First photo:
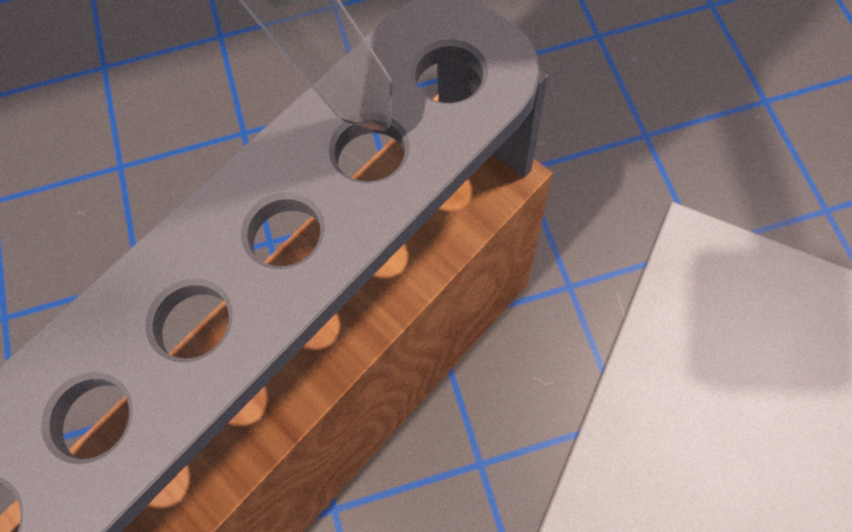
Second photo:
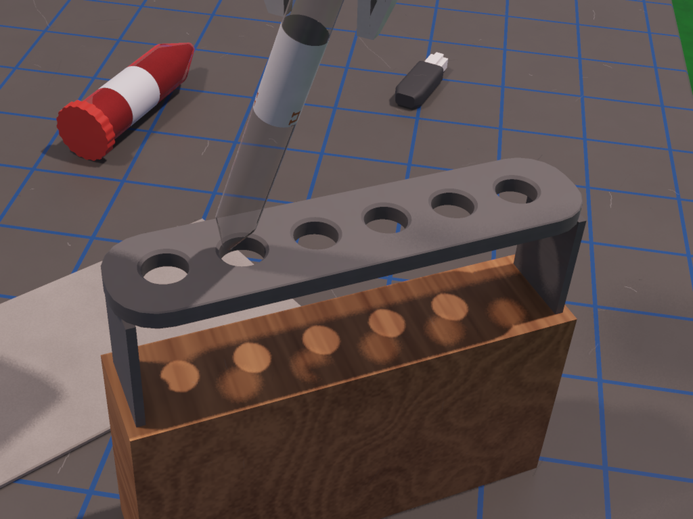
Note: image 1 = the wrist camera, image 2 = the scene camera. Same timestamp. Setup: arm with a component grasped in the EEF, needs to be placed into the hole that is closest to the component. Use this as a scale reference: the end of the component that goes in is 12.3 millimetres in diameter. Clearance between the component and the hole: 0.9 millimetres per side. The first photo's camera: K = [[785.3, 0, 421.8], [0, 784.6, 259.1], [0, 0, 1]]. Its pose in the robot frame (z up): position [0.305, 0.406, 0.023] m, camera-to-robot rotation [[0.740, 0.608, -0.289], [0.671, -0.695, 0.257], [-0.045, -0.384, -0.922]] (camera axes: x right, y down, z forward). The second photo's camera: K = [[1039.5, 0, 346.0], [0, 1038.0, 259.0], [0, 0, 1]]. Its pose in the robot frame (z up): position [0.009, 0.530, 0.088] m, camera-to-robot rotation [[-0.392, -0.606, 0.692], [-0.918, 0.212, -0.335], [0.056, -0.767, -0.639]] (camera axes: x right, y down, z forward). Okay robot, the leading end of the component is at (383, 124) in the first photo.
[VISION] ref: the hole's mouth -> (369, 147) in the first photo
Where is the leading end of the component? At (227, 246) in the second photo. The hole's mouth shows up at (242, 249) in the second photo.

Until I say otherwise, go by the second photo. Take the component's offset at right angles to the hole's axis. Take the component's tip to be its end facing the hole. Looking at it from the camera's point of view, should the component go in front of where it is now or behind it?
behind

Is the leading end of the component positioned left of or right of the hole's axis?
left

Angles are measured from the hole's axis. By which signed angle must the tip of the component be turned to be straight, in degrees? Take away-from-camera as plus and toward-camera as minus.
-7°

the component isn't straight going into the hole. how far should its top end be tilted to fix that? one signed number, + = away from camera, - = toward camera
+7°

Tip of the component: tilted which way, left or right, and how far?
15° to the left

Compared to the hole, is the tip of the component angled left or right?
Left.

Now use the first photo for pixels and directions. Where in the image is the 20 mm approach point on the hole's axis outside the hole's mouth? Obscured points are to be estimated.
(356, 88)

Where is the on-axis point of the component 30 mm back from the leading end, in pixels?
(315, 32)

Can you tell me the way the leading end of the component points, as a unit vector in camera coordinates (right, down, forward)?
[0.33, 0.34, 0.88]

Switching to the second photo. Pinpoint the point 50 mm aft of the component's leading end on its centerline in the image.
(273, 119)

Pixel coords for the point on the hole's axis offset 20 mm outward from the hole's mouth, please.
(241, 195)

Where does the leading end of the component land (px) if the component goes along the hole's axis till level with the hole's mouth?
(227, 252)

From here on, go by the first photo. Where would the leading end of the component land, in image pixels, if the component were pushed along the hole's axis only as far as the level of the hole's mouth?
(385, 131)
